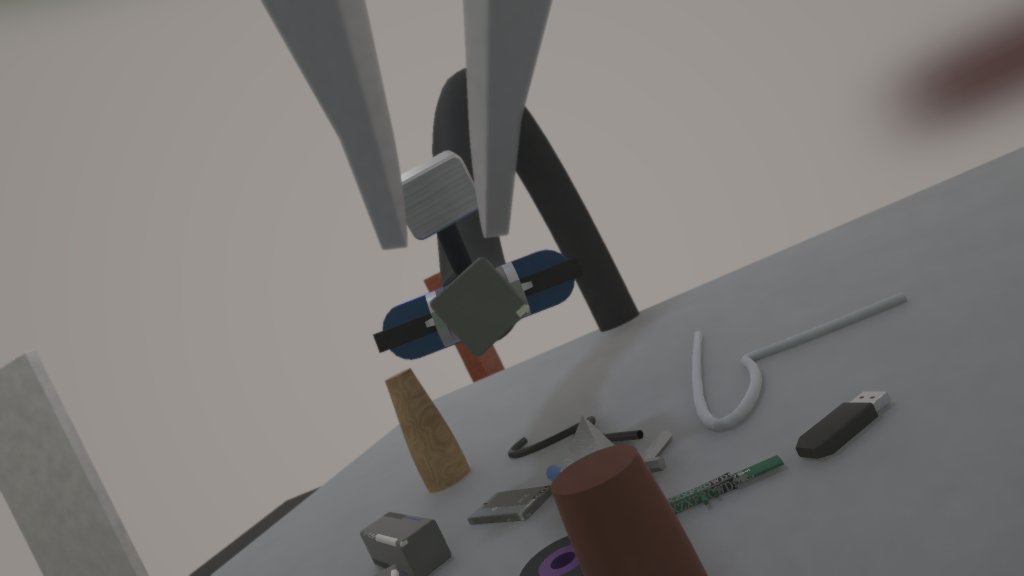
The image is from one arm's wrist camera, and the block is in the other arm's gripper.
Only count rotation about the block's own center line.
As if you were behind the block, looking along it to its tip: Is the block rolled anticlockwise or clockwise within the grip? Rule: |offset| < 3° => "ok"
clockwise

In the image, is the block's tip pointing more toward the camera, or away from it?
toward

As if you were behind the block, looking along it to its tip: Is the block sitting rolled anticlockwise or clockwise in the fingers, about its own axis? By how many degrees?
21.1° clockwise

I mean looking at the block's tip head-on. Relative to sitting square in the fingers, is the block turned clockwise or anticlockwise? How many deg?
21.1° anticlockwise
